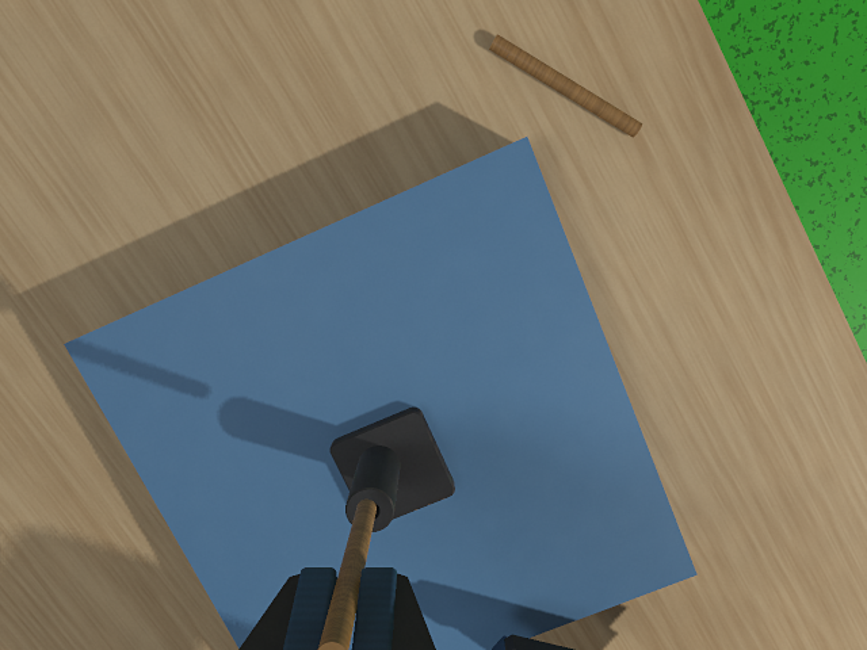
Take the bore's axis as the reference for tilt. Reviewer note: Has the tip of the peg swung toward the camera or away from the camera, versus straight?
The tip has swung 3° away from the camera.

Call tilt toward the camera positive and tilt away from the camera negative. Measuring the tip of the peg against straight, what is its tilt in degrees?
-3°

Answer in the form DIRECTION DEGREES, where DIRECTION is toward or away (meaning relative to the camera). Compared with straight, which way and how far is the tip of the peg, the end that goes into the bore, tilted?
away 3

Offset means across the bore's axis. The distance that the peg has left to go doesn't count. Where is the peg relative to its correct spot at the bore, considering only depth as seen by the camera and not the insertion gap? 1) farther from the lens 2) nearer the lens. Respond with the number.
2

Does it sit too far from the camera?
No.

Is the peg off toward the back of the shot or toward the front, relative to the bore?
Toward the front
